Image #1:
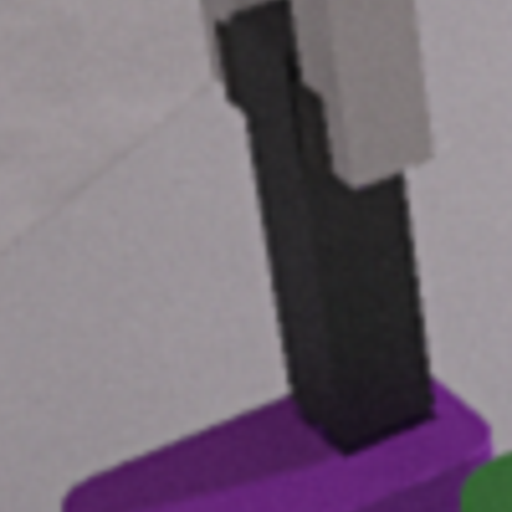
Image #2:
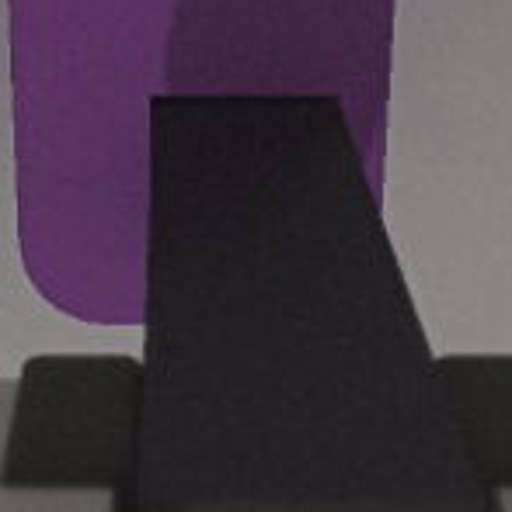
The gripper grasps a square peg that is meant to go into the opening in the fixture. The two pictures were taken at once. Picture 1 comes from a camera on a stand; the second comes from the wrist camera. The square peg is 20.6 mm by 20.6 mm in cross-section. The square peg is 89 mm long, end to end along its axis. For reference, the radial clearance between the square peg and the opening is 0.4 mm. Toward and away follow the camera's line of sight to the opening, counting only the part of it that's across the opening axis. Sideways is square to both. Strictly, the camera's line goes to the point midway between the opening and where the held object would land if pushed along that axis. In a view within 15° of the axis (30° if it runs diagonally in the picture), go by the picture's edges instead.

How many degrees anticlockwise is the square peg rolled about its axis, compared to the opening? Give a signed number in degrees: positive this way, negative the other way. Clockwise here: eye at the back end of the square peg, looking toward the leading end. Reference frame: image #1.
0
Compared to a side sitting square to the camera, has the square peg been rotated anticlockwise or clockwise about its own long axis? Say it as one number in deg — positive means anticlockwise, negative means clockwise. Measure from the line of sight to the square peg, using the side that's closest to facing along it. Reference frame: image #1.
26
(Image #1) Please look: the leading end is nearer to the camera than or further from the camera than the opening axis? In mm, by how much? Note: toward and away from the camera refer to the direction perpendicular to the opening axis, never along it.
0.0 mm
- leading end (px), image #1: (362, 402)
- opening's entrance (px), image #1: (365, 413)
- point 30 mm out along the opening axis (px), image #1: (347, 292)
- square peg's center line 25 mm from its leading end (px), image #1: (348, 300)
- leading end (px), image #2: (244, 194)
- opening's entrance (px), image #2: (242, 186)
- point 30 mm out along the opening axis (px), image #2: (254, 281)
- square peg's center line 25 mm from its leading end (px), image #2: (255, 273)
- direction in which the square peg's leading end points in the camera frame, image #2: [0.00, -0.44, 0.90]
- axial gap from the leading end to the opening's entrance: 3.0 mm
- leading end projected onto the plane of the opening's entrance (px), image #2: (243, 186)
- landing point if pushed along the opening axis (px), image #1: (364, 413)
